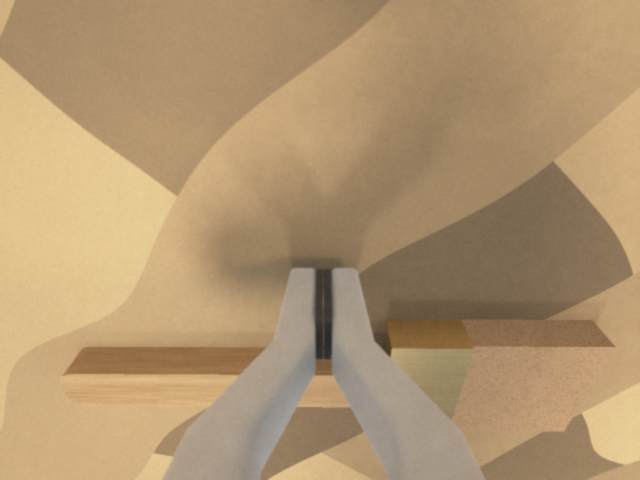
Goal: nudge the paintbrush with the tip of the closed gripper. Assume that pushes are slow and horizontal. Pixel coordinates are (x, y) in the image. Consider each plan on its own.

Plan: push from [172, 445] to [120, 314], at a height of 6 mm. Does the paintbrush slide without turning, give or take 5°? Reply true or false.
false

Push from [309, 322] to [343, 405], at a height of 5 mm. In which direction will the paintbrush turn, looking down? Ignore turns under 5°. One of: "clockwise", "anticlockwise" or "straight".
anticlockwise

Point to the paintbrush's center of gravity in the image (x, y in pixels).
[377, 378]

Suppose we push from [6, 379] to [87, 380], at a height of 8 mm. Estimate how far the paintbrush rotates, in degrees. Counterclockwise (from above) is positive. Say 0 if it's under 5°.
0
